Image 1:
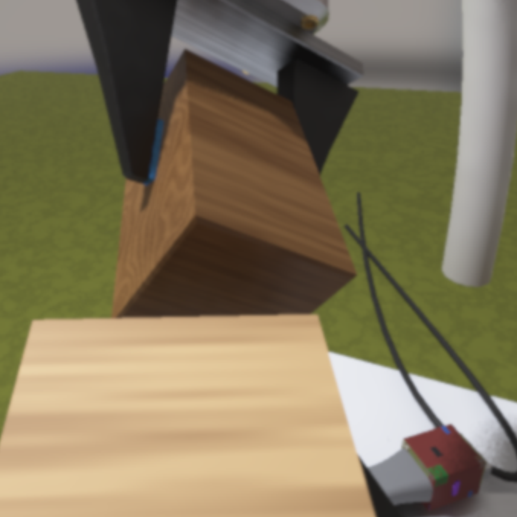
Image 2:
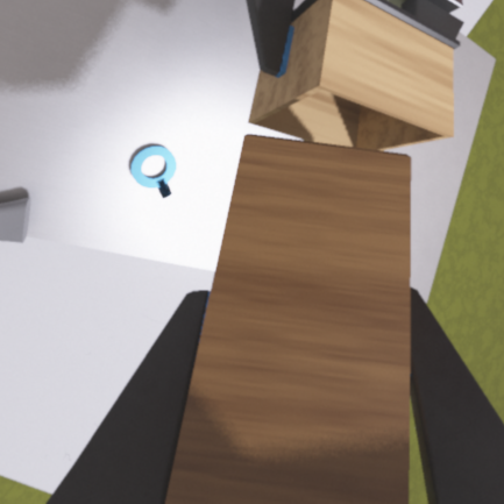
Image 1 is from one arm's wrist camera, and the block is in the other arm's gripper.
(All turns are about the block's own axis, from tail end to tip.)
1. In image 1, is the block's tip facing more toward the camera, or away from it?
toward
